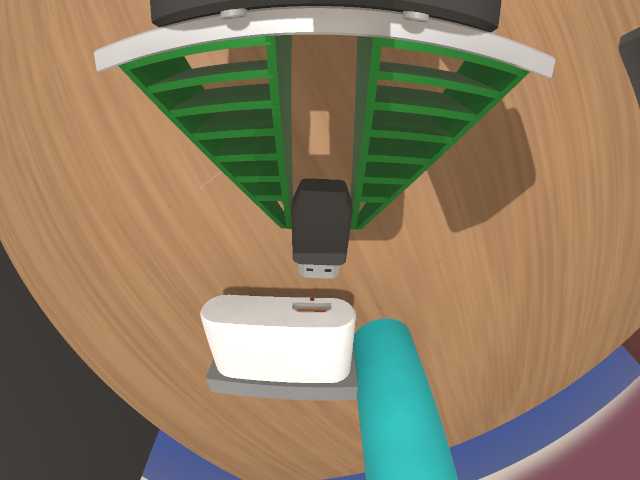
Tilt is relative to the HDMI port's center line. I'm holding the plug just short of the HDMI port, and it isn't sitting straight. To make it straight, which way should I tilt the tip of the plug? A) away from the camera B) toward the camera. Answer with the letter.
B

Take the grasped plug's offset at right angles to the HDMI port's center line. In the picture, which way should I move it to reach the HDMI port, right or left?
left

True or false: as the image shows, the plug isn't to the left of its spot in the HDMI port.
True

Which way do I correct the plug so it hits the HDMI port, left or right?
left

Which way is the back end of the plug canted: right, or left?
It's canted right.

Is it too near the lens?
Yes
